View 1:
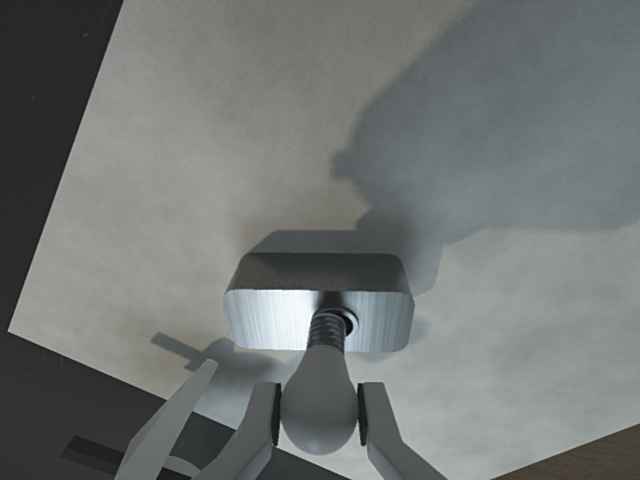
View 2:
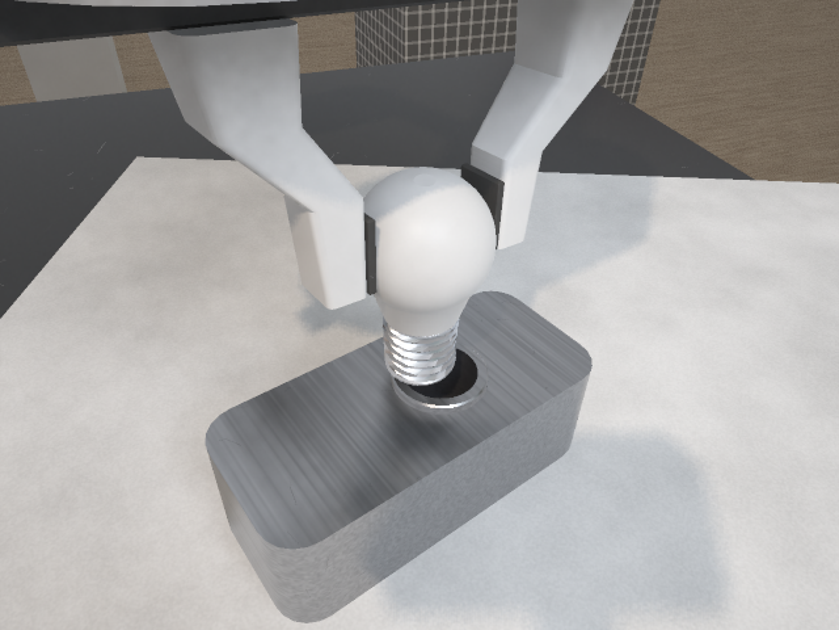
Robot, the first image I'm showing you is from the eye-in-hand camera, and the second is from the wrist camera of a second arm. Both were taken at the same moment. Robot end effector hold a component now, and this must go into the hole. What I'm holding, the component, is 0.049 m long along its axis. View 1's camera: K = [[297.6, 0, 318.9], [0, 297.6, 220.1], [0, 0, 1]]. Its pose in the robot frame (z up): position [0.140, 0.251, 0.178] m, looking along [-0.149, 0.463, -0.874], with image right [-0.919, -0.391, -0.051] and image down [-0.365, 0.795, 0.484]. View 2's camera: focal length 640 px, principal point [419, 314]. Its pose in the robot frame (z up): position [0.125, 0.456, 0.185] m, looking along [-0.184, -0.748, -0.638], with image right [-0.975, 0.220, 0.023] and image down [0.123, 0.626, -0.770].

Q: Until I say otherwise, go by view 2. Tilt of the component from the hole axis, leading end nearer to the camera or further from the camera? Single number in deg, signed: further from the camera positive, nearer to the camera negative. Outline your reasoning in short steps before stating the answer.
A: If it were straight, the component would be seen about 46° from end-on
It's seen about 41° from end-on
Its back end leans 46 - 41 = 5° nearer to the camera, so its leading end points further from the camera
So: 5
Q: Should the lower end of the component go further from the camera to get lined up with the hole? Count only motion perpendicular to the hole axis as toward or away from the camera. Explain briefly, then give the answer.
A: View 2: leading end at [419, 359], hole at [439, 370]
View 1: leading end at [328, 324], hole at [334, 326]
Let g be the gap along the axis, d the offset away from view 2's camera, and s the offset to the right in view 2
s ≈ -4.9 mm
In view 2 it looks 2.3 mm out along the axis: 0.71 g + 0.7 d + 0.02 s = 2.3
In view 1 it looks -1.0 mm out along the axis: 0.75 g - 0.51 d + 0.42 s = -1.0
Solving: g = 2.2 mm, d = 1.2 mm
So: no
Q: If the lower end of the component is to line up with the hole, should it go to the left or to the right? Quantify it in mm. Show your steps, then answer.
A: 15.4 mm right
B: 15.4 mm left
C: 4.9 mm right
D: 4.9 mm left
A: Leading end at [419, 359], hole at [439, 370]
Gap along the axis ≈ 2.2 mm
Pushed straight in, it lands at [419, 366]
Its miss has a component of 20.7 px to the left
Scale that way ≈ 4.25 px/mm
Offset = 20.7 / 4.25 = 4.9 mm
So: C
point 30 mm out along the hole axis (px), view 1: [334, 388]
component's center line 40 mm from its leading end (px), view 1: [317, 420]
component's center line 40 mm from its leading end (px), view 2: [423, 221]
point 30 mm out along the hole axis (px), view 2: [446, 265]
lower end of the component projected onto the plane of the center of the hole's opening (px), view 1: [328, 320]
